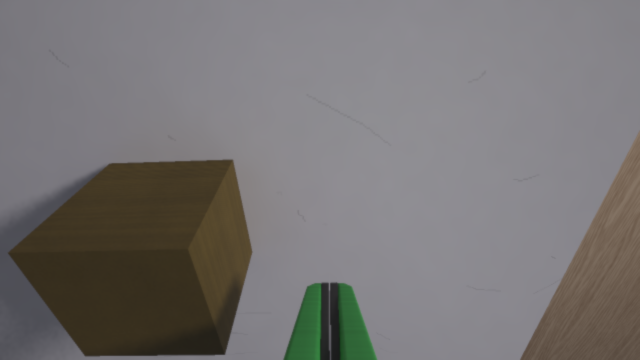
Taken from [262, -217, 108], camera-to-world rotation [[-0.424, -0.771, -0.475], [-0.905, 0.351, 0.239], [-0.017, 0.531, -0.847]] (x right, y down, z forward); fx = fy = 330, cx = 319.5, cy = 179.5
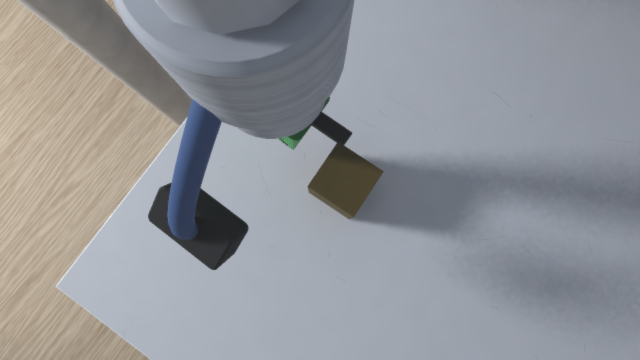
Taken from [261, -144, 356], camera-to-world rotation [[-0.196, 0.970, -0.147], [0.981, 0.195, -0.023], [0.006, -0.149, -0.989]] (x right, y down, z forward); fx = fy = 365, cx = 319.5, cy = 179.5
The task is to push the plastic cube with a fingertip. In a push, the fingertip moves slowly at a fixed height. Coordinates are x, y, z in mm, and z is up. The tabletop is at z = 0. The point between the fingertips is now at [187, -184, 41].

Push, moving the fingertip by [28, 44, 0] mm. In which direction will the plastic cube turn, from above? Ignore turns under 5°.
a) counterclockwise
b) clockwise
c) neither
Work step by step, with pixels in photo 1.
The push goes from [329, 289] to [154, 271].
In photo 1, it goes mostly left.
The center of mass is at [163, 252]. Projected to the push's height, it's at [140, 292].
The push's line passes above the center of mass.
Pushing left, above the center of mass, turns it counterclockwise.
Answer: a

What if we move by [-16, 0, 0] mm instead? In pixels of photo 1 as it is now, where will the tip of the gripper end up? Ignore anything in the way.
[349, 318]
